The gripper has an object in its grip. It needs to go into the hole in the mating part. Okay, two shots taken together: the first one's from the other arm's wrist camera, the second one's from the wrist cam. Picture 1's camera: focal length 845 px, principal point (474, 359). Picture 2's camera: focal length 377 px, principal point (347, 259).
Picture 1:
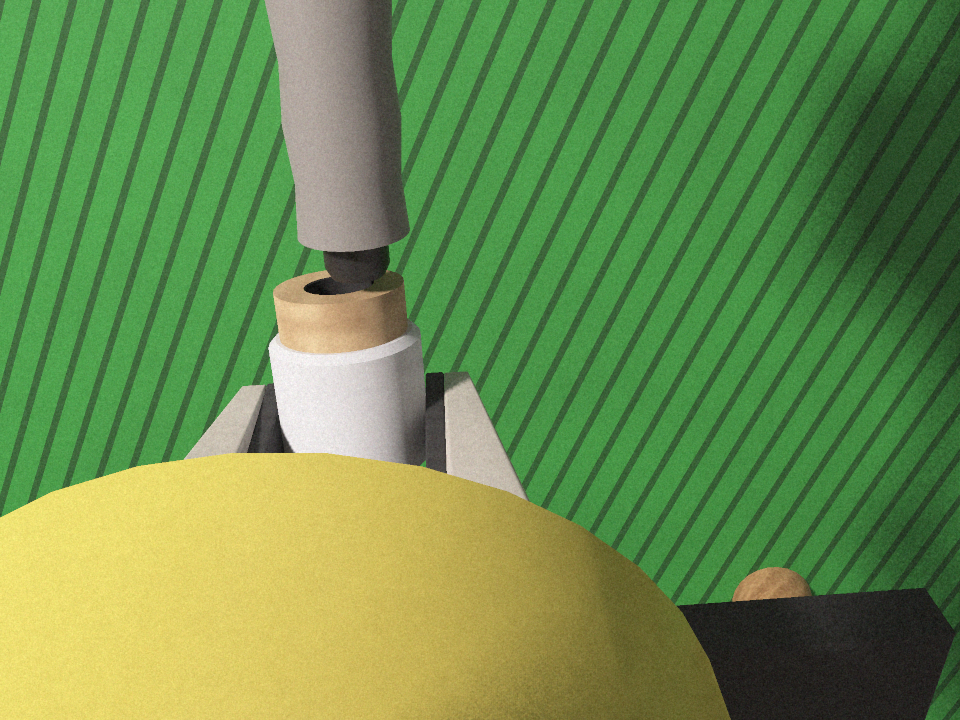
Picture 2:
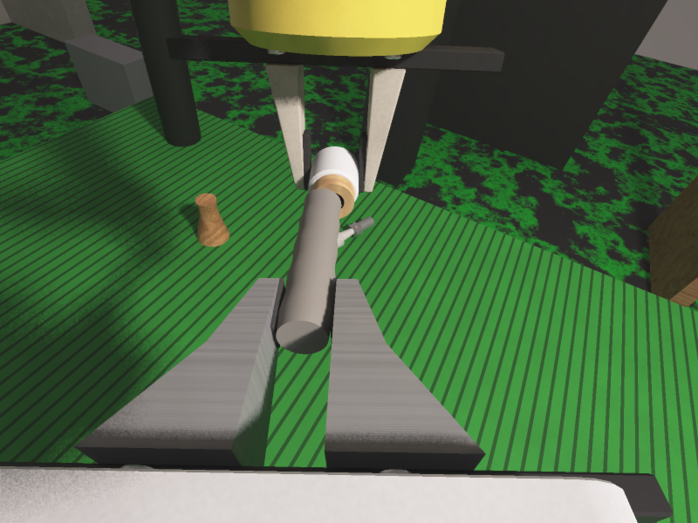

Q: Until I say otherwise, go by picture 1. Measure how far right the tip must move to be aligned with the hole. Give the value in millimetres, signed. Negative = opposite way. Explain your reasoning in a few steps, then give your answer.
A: Tip at (358, 273), hole at (339, 284)
Gap along the axis ≈ 2.2 mm
Pushed straight in, it lands at (360, 291)
Its miss has a component of 20.6 px right
Scale that way ≈ 8.4 px/mm
Offset = 20.6 / 8.4 = 2.5 mm
Answer: -2.5
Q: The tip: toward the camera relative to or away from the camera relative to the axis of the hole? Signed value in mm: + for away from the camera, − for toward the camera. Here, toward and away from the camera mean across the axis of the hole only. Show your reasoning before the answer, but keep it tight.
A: Picture 1: tip at (358, 273), hole at (339, 284)
Picture 2: tip at (323, 197), hole at (332, 202)
Let g be the gap along the axis, d the offset away from picture 1's camera, and s the offset to the right in picture 1
s ≈ 2.5 mm
In picture 1 it looks 1.1 mm out along the axis: 0.97 g + 0.26 d = 1.1
In picture 2 it looks -1.5 mm out along the axis: 0.6 g + 0.78 d + 0.15 s = -1.5
Solving: g = 2.2 mm, d = -4.1 mm
Answer: -4.1
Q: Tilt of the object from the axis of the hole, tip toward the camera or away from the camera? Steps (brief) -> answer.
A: If it were straight, the object would be seen about 75° from end-on
It's seen about 69° from end-on
Its back end leans 75 - 69 = 6° toward the camera, so its tip points away from the camera
Answer: Away
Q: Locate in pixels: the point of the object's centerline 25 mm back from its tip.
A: (334, 47)
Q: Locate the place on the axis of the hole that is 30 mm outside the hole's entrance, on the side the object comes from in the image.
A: (307, 20)
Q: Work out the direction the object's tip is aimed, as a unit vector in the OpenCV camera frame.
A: [0.04, 0.89, 0.45]
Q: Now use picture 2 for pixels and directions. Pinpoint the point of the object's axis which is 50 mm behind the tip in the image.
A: (308, 300)
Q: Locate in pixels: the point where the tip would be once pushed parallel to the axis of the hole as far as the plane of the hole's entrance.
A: (324, 193)
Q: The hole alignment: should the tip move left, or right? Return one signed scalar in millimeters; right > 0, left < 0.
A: 3.2
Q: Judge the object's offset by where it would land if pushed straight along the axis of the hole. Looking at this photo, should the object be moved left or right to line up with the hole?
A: It should be moved right.
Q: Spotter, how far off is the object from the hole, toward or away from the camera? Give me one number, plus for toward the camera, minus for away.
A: +3.5 mm
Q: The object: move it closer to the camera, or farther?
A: Farther
